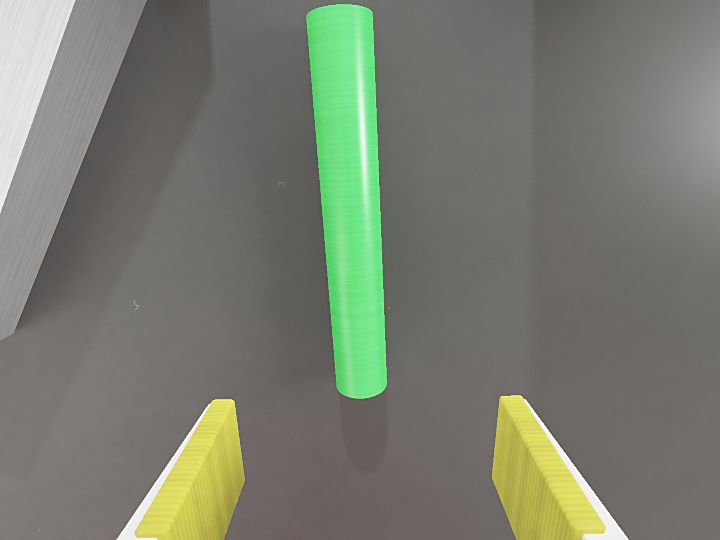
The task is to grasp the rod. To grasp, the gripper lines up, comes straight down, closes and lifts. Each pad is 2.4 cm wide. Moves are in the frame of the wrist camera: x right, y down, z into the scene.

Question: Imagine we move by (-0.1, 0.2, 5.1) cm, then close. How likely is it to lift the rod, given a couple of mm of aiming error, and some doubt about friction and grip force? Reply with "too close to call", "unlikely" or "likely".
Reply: too close to call

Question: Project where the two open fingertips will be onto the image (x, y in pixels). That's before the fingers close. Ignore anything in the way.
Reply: (276, 389) and (446, 386)
